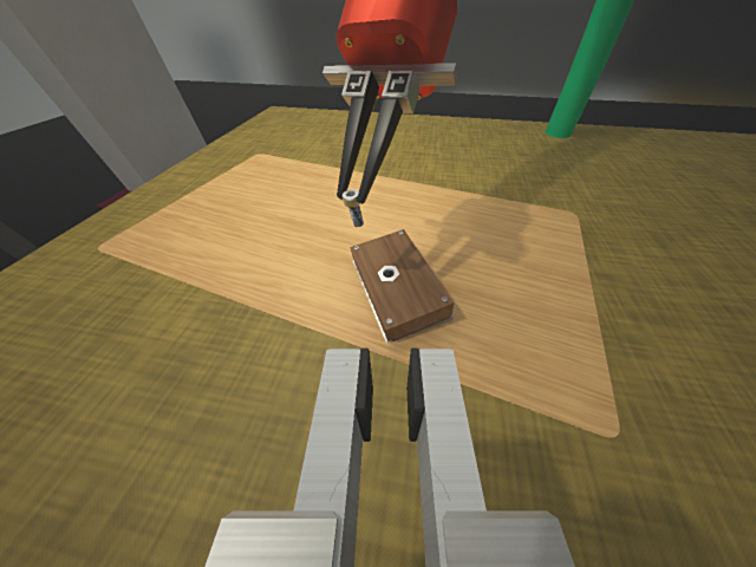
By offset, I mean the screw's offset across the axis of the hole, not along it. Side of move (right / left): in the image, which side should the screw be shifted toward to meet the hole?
Right

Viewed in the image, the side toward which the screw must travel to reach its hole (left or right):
Right

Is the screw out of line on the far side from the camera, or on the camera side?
On the far side from the camera, 9.2 mm.

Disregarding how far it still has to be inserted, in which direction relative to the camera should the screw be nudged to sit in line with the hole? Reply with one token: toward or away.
toward

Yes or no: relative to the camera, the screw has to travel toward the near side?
Yes
